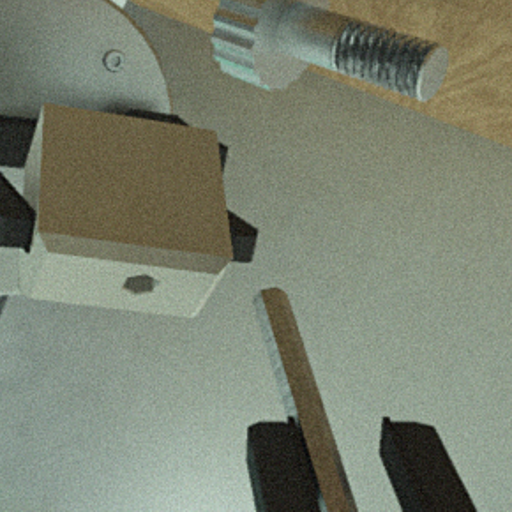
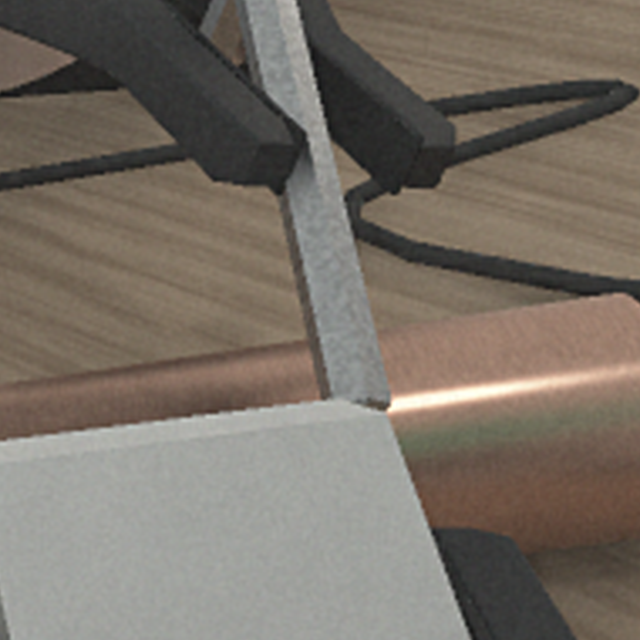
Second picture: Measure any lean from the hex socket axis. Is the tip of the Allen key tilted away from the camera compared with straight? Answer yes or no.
no
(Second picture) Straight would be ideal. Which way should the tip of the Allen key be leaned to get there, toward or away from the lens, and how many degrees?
Away from the lens, 4°
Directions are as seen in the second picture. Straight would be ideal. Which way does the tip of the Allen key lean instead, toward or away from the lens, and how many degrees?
Toward the lens, 4°
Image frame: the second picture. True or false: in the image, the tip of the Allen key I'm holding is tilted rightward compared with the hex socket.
False
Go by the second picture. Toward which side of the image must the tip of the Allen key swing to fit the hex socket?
Right
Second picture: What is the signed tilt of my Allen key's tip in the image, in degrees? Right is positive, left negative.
-7°
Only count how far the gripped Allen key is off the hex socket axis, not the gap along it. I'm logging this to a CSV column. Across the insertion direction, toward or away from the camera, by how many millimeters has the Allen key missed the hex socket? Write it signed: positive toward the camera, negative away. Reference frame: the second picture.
-12.3
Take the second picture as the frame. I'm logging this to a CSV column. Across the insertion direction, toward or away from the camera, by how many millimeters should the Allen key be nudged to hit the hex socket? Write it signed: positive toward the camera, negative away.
12.3
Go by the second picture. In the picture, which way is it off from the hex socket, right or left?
right
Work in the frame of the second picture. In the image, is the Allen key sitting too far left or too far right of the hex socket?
Right
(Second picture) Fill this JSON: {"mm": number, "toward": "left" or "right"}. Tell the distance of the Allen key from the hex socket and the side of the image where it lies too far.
{"mm": 14.1, "toward": "right"}
